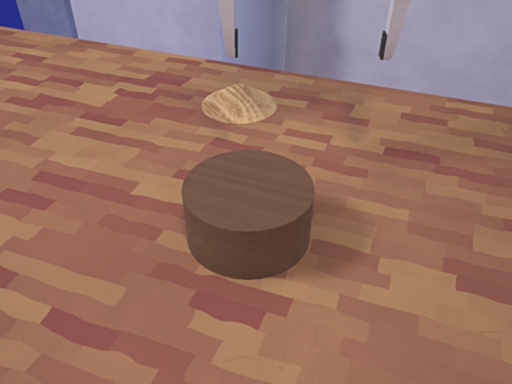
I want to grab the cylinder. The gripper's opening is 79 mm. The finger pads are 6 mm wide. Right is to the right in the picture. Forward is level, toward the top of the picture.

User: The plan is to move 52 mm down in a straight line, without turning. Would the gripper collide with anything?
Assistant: No.
